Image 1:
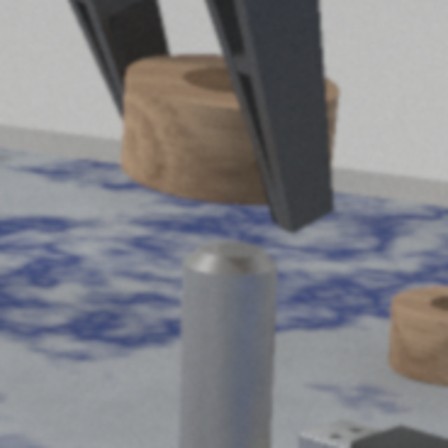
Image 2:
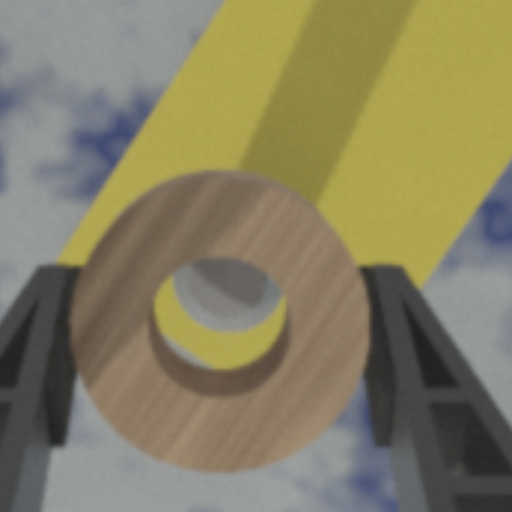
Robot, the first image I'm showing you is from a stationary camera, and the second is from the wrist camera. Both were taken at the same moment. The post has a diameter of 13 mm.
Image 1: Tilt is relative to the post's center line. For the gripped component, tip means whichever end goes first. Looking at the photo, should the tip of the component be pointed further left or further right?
It should be pointed further right.
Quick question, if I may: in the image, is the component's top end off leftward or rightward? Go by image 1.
It is off 3° rightward.
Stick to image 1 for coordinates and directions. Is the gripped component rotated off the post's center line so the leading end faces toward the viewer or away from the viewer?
Away
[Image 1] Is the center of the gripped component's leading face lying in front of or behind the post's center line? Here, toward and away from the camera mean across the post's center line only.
In front
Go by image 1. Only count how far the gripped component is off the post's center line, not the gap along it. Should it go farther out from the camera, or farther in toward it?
Farther out from the camera, 0.9 mm.
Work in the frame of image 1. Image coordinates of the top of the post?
(231, 249)
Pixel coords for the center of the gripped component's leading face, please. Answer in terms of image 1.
(226, 174)
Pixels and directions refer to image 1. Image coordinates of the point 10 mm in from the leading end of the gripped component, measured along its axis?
(231, 101)
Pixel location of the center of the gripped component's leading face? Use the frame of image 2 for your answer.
(220, 305)
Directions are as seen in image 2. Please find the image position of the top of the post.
(227, 278)
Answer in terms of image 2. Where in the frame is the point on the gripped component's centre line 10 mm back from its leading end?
(220, 322)
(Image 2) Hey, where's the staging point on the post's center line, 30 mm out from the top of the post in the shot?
(199, 325)
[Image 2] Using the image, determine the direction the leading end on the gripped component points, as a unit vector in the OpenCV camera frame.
[0.00, -0.12, 0.99]
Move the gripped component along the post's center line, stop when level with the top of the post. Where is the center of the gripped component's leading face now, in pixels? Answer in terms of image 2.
(228, 290)
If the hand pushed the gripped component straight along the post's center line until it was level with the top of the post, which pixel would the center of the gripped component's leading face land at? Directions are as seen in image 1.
(223, 250)
